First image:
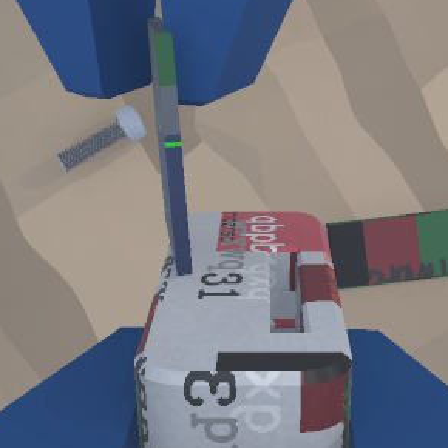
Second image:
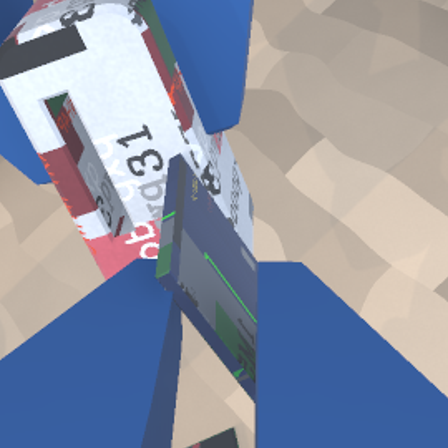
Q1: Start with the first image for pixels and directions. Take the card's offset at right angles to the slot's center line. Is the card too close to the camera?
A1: No.
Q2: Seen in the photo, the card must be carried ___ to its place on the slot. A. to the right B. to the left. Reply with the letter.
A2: A
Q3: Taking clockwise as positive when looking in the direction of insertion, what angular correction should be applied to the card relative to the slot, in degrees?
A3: 10°
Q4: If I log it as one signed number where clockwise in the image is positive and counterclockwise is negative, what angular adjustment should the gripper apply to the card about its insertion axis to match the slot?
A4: 10°
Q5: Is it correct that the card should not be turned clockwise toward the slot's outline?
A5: No
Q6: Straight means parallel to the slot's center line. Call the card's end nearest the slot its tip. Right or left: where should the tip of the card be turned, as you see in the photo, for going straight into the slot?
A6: left
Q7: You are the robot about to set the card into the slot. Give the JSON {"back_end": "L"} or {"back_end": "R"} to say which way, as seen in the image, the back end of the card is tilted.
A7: {"back_end": "L"}
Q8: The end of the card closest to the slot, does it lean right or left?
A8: It leans right.
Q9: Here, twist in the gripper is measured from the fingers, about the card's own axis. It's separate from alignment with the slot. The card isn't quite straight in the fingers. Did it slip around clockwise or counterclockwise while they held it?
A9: It slipped around counterclockwise, 32 degrees.
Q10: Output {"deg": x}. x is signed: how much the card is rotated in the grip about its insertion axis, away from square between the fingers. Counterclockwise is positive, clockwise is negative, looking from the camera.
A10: {"deg": 32}
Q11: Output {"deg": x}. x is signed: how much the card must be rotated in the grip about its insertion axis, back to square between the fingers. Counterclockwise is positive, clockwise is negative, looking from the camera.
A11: {"deg": -32}
